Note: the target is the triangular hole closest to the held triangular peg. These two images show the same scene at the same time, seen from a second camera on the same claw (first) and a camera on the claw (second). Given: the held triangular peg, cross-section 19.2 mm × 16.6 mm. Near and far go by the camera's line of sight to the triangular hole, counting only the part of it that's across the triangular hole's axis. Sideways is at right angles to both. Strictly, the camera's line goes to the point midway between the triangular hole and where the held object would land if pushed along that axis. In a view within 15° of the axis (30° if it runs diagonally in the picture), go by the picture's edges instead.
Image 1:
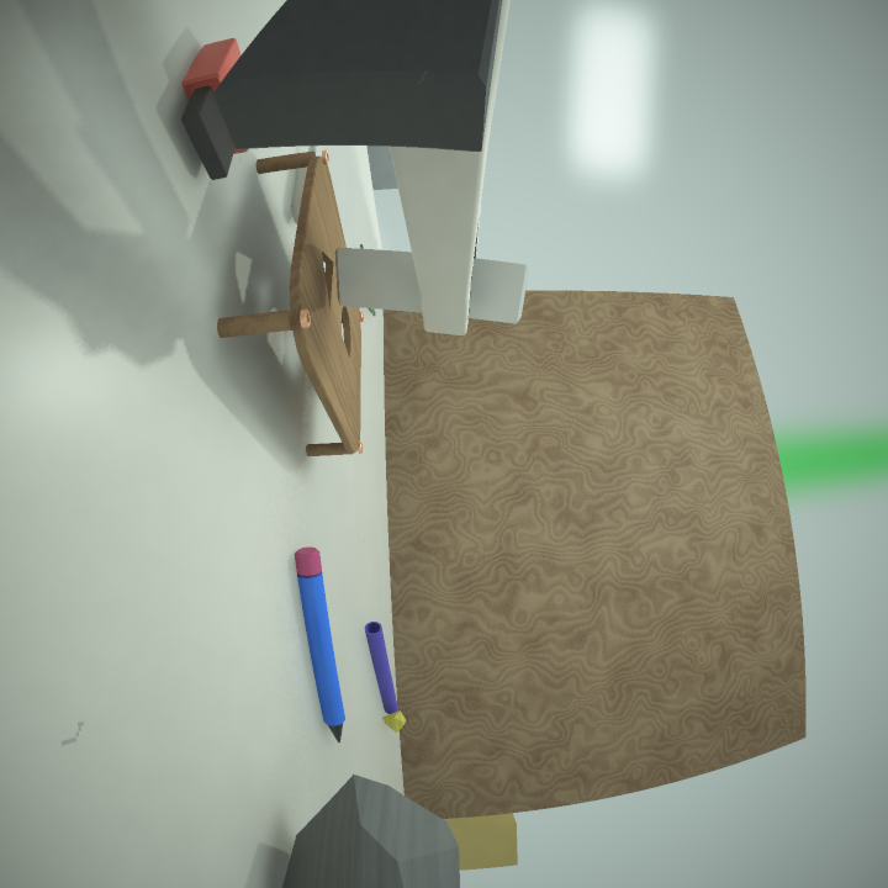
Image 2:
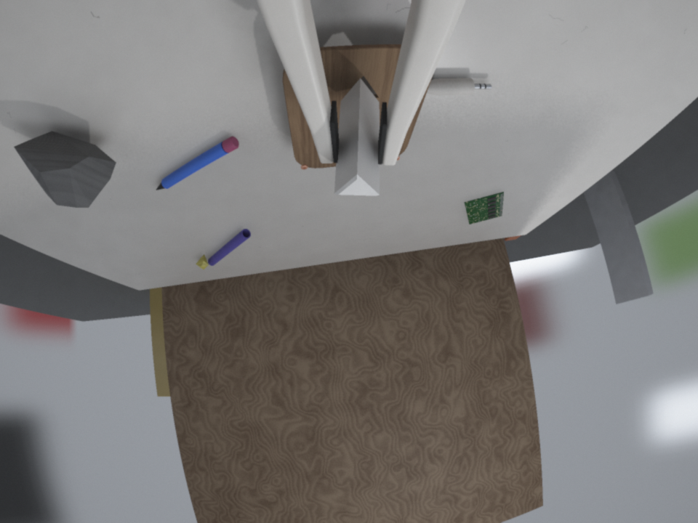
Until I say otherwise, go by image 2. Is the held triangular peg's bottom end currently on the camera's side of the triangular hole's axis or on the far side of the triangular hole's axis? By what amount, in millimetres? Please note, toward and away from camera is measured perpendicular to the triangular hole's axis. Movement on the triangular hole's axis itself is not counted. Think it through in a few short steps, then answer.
Image 2: leading end at (360, 92), triangular hole at (361, 91)
Image 1: leading end at (340, 269), triangular hole at (328, 274)
Let g be the gap along the axis, d the offset away from image 2's camera, and s the offset to the right in image 2
s ≈ -0.8 mm
In image 2 it looks 0.5 mm out along the axis: 0.73 g + 0.68 d = 0.5
In image 1 it looks 3.7 mm out along the axis: 0.98 g + 0.16 d + 0.08 s = 3.7
Solving: g = 4.5 mm, d = -4.1 mm
=> camera's side, 4.1 mm
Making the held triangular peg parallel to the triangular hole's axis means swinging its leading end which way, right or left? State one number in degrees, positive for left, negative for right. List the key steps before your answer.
Leading end at (360, 92)
50 mm back along its center line: (357, 179)
If it were straight, that would be at (379, 179)
The difference has a component of 22.0 px left
At about 2.42 px/mm, that's 22.0 / 2.42 = 9.1 mm
Its tail end leans asin(9.1 / 50) = 10° that way, so its leading end points right
=> 10
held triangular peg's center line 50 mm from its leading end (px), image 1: (507, 285)
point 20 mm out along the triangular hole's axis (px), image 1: (392, 269)
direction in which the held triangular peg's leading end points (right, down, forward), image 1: [-0.99, -0.12, 0.04]
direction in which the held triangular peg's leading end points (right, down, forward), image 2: [0.04, -0.96, 0.28]
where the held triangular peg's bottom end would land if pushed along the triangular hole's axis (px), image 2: (358, 86)
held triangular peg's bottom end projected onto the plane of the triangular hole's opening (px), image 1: (326, 271)
